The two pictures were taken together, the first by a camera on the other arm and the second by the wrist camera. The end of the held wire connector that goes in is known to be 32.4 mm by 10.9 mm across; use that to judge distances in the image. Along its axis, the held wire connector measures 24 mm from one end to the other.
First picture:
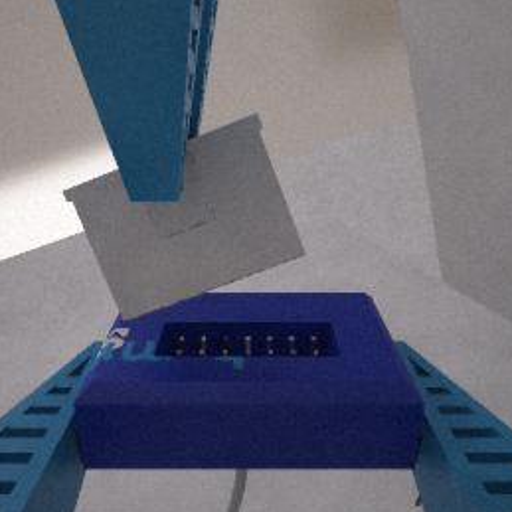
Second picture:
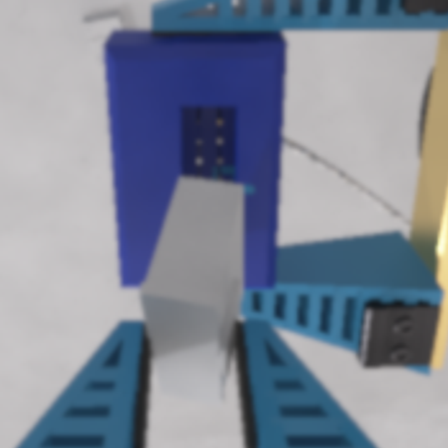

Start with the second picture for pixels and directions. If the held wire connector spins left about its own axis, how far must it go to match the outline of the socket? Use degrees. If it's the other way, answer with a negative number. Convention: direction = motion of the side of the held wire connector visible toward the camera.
0
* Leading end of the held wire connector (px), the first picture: (217, 281)
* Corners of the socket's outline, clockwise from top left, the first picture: (164, 321), (330, 321), (341, 356), (153, 356)
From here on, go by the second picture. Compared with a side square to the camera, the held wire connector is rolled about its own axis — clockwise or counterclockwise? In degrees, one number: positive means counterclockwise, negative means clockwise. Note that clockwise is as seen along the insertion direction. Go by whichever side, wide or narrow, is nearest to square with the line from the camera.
10
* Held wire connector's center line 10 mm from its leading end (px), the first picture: (196, 228)
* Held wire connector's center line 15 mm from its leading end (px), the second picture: (197, 307)
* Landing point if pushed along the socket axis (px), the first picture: (218, 340)
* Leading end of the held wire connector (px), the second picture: (214, 237)
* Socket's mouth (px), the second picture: (209, 182)
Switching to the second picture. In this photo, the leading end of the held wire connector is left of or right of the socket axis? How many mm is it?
1 mm right
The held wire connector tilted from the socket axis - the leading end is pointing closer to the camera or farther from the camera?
Closer
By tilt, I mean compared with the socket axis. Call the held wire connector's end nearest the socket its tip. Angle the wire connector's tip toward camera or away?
away
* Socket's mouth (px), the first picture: (247, 338)
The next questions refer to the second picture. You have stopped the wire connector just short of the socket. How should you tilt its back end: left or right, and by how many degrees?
Right, 13°
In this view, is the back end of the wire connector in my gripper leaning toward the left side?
Yes
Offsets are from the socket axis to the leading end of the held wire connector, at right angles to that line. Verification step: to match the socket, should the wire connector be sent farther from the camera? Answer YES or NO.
NO
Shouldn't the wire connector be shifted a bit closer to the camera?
Yes
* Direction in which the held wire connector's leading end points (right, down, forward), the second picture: [0.25, -0.69, 0.68]
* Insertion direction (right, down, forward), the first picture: [0.00, 0.94, 0.34]
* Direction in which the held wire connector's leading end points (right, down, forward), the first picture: [0.36, 0.93, 0.10]
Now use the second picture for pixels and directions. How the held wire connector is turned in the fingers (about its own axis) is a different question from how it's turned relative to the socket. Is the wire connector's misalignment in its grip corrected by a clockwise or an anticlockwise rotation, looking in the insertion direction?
Clockwise
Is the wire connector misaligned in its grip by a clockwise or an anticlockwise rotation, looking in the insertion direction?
Anticlockwise
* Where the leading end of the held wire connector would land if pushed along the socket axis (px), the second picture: (213, 206)
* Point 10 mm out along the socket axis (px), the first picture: (247, 290)
